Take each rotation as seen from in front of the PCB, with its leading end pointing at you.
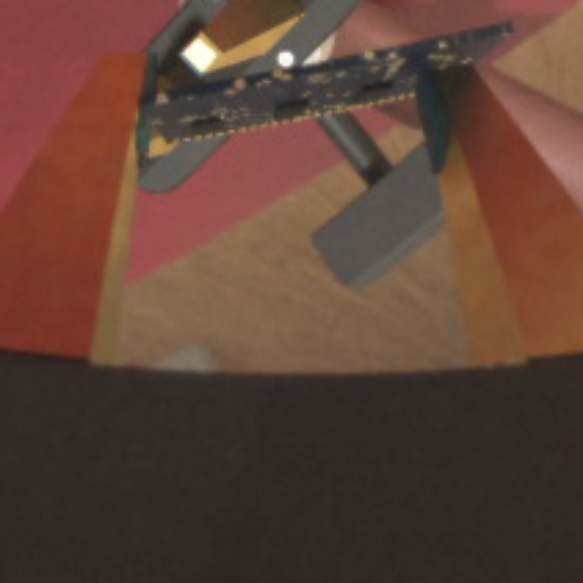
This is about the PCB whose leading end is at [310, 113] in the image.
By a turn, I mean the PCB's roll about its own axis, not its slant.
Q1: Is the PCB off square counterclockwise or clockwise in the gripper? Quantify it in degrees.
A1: clockwise, 12.9 degrees
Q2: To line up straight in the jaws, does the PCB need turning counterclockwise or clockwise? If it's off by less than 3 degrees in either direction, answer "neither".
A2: counterclockwise
